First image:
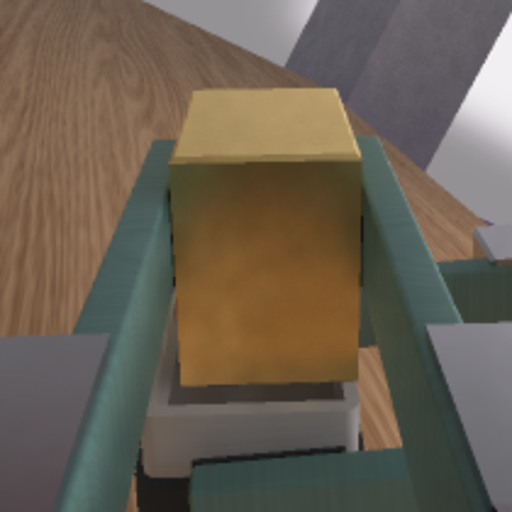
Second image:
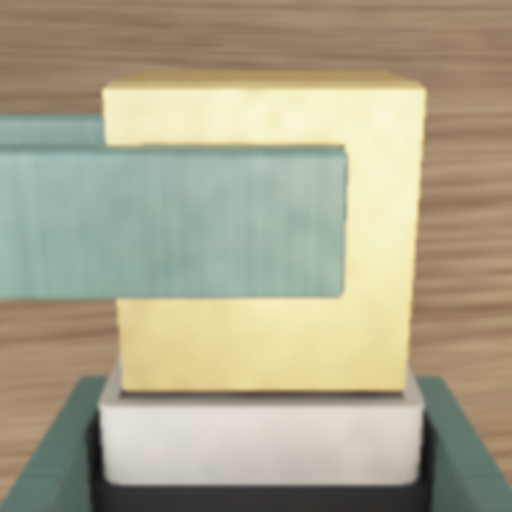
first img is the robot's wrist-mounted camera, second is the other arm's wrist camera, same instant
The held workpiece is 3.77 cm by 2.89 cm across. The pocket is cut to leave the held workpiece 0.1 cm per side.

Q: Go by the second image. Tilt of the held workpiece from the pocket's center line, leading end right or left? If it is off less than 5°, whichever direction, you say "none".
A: none
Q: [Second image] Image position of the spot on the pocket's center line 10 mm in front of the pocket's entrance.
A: [261, 296]
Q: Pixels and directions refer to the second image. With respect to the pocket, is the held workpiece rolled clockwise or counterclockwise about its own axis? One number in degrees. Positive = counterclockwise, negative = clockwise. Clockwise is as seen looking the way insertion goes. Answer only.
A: 0
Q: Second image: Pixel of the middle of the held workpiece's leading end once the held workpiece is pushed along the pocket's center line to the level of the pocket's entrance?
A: [263, 365]
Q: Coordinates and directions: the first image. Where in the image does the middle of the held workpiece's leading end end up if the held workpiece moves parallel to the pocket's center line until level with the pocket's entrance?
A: [268, 328]
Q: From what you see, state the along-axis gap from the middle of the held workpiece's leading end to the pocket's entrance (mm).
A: 1.7
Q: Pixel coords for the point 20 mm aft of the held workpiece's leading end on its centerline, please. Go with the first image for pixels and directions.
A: [267, 223]
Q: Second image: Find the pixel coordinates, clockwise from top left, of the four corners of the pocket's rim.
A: [146, 323], [376, 323], [405, 399], [117, 399]
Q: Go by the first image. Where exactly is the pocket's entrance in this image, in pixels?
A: [251, 330]
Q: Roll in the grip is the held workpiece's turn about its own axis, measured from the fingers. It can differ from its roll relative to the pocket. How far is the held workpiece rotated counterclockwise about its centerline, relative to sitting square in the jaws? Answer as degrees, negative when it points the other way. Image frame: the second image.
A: 0
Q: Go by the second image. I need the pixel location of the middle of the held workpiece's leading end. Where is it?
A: [263, 354]
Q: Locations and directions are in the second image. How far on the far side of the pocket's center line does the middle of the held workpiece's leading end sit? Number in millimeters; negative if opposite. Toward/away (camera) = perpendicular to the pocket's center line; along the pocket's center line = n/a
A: -3.3
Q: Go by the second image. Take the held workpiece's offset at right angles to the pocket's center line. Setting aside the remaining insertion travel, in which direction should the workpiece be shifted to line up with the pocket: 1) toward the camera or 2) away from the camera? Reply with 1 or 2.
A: 2
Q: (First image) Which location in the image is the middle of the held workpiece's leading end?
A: [268, 320]
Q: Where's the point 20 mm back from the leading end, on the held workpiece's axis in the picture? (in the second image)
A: [263, 224]
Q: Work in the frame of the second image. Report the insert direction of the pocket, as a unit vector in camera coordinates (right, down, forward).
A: [0.00, 0.94, 0.35]
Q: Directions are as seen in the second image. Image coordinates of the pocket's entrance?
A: [261, 357]
